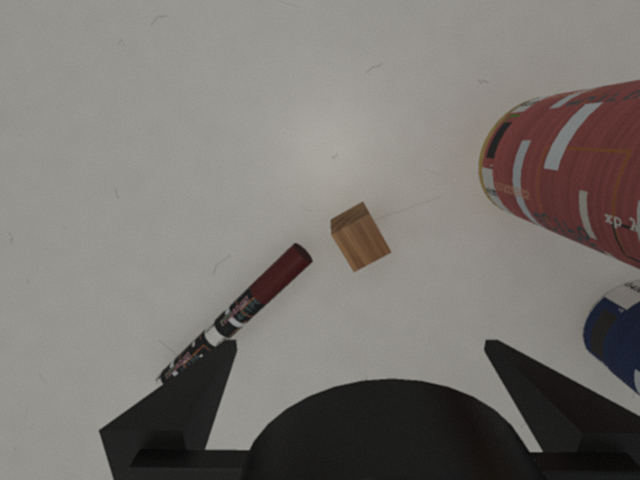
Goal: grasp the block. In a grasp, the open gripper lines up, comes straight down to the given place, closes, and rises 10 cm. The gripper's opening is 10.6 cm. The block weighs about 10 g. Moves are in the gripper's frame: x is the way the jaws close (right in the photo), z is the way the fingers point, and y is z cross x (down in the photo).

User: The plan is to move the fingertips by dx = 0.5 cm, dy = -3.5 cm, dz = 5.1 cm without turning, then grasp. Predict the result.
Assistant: It's held firmly, and lifts cleanly.

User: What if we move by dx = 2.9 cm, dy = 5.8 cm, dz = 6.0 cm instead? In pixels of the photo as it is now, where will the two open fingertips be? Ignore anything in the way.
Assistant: [311, 361] and [472, 361]

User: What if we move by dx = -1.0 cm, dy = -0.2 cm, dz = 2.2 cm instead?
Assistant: [227, 313] and [443, 312]

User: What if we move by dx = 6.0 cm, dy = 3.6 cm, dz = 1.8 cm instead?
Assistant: [368, 381] and [577, 381]

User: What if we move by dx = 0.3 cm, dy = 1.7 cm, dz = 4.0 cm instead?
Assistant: [262, 325] and [451, 325]

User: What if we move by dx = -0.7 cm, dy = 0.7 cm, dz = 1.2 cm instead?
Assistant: [230, 342] and [455, 342]

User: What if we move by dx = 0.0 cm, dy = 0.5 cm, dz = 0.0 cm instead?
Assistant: [237, 353] and [483, 353]

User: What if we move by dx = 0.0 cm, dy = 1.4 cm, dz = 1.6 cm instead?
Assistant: [248, 347] and [464, 347]

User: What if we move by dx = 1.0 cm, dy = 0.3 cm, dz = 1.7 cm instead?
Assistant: [266, 327] and [487, 327]
